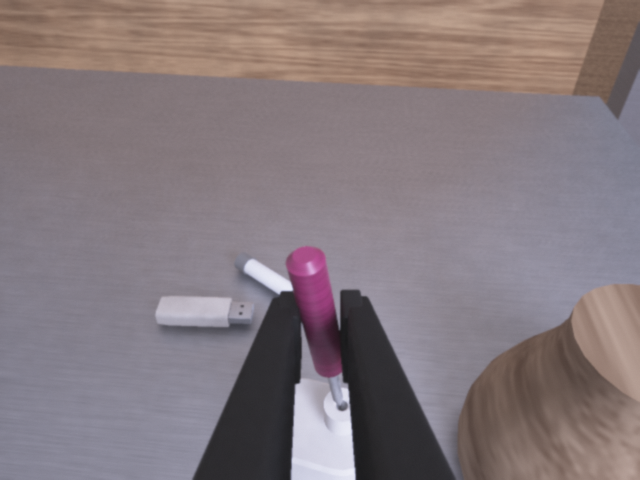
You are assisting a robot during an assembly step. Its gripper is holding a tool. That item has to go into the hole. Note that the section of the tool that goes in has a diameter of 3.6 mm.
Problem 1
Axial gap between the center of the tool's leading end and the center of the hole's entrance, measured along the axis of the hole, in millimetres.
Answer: 3.0 mm

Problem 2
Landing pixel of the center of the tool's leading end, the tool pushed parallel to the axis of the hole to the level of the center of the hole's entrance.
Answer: [339, 409]

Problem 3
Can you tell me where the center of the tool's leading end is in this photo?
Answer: [339, 405]

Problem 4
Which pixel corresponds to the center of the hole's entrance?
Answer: [342, 404]

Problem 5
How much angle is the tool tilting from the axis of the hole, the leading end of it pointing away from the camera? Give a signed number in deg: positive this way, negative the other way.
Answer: 1

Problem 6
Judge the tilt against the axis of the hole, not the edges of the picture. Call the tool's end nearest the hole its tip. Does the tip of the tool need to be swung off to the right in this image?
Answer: No.

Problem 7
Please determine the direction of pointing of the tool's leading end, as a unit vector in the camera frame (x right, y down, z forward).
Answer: [0.14, 0.70, 0.70]

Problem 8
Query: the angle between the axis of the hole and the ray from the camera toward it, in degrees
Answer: 28

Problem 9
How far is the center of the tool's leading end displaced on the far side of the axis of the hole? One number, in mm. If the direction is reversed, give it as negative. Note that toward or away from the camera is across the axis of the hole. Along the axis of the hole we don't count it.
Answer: -2.0

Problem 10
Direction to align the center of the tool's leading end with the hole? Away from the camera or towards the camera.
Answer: Away

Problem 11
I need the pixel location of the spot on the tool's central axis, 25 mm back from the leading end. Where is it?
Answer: [330, 365]

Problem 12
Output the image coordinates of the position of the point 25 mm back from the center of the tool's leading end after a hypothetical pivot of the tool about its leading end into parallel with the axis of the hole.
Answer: [341, 364]
